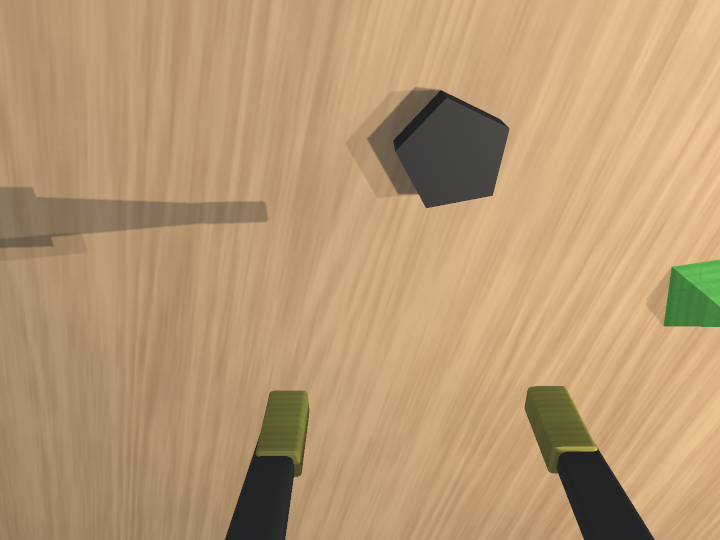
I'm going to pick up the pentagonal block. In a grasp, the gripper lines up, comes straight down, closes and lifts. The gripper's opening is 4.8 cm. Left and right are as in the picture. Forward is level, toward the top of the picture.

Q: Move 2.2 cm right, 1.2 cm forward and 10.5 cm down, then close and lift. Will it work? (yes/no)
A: yes

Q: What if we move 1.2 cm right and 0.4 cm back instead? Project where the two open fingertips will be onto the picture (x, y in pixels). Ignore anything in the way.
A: (360, 413) and (574, 410)

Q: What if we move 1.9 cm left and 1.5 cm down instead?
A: (239, 357) and (432, 353)
